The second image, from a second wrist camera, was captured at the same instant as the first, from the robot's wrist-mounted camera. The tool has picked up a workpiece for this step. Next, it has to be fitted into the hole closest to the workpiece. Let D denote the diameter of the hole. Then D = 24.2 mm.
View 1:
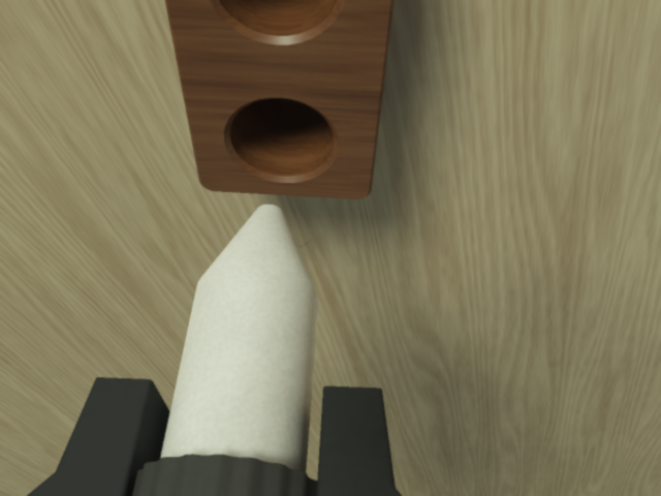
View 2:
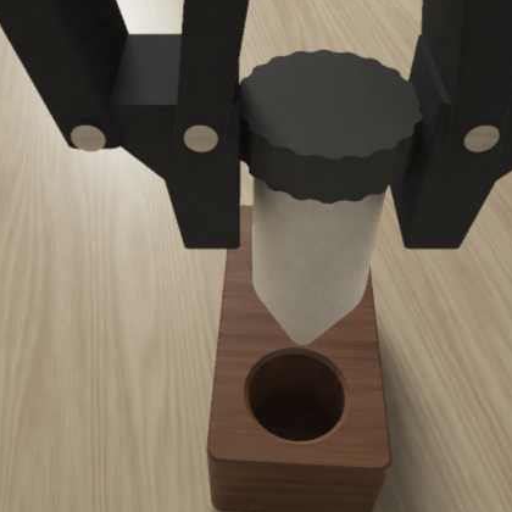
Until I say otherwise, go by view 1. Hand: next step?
Move the workpiece 2 mm away from the viewer. Then slide it straight in.

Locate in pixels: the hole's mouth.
[281, 143]

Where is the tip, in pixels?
[269, 213]

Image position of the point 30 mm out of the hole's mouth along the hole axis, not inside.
[267, 245]

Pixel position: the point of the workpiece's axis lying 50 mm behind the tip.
[236, 452]

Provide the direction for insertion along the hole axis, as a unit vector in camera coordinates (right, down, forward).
[0.05, -0.79, 0.61]

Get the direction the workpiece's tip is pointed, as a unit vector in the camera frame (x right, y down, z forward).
[0.05, -0.80, 0.60]

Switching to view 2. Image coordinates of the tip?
[302, 334]

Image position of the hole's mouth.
[296, 392]

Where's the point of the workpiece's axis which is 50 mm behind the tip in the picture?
[320, 166]

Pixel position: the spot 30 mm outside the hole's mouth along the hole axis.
[305, 321]

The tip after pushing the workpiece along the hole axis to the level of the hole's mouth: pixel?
[296, 386]

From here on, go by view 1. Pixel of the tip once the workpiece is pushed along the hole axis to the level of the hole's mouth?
[280, 137]

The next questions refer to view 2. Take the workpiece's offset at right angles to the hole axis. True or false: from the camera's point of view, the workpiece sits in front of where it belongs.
False
